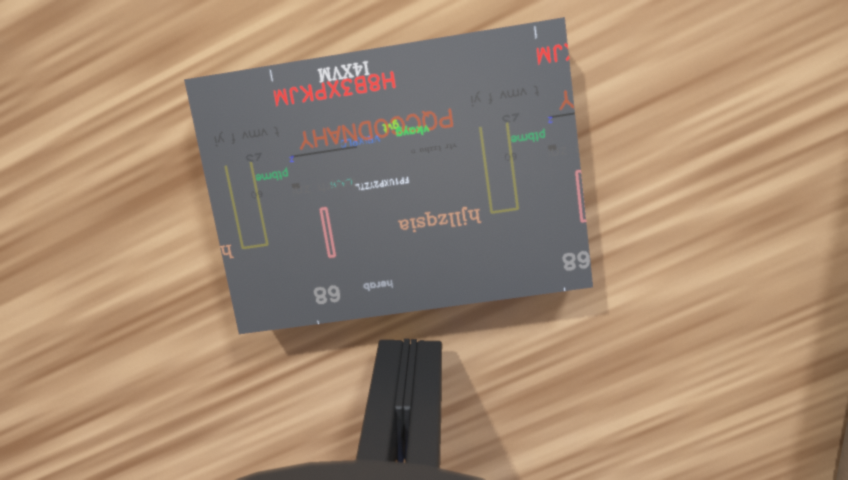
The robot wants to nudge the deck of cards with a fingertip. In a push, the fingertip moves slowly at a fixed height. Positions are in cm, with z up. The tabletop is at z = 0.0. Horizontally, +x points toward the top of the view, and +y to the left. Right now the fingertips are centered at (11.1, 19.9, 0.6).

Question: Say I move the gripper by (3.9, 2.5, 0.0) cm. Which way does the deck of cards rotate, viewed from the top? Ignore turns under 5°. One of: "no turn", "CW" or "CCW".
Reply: CW

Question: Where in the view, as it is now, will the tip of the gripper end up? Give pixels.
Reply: (315, 221)

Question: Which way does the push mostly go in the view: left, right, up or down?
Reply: up

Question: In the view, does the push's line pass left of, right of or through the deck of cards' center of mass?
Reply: Left of it
